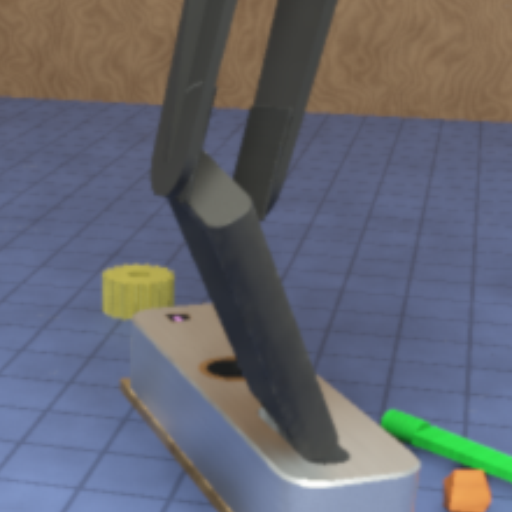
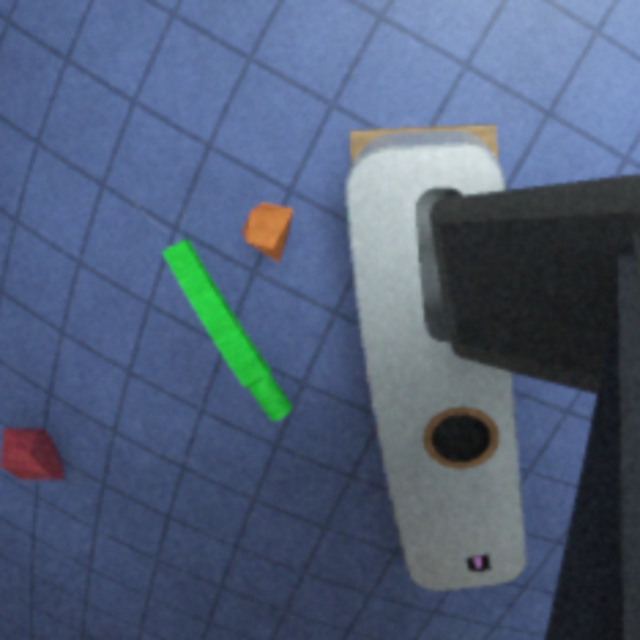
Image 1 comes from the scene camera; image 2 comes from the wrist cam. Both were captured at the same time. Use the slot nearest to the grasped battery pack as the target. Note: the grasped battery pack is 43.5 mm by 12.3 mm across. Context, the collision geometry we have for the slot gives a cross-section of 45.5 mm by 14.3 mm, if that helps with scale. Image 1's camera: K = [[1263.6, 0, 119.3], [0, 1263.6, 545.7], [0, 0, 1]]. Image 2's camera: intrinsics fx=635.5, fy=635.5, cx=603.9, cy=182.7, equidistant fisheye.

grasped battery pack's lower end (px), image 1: (292,412)
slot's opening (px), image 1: (302,433)
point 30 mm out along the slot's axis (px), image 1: (310,337)
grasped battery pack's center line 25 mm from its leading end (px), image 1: (268,353)
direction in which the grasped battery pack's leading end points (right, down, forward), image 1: [0.37, 0.59, 0.72]
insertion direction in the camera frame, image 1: [-0.01, 0.88, 0.48]
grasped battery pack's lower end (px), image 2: (459,278)
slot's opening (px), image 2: (445,268)
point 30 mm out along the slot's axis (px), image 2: (451,311)
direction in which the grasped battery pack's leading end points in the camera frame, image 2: [-0.68, 0.08, 0.73]
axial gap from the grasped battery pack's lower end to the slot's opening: 6.8 mm
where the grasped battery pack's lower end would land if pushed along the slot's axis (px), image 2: (457,270)
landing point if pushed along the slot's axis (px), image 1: (290,433)
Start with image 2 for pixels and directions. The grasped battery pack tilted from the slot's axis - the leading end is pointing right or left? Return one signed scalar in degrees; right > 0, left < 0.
-28
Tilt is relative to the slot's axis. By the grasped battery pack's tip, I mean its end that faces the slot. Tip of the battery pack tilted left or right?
Left
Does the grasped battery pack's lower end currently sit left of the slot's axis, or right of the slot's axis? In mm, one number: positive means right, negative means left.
3.3
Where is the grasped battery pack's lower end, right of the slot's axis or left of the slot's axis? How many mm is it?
3.3 mm right
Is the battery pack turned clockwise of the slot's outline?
No.
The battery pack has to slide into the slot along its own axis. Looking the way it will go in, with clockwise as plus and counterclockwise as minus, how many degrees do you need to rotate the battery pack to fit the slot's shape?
+2°
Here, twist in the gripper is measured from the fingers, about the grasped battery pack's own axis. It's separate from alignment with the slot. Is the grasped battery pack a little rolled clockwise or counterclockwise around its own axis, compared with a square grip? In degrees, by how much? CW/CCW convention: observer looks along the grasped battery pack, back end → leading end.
11° counterclockwise
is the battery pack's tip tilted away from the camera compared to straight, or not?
yes
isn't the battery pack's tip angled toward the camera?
no
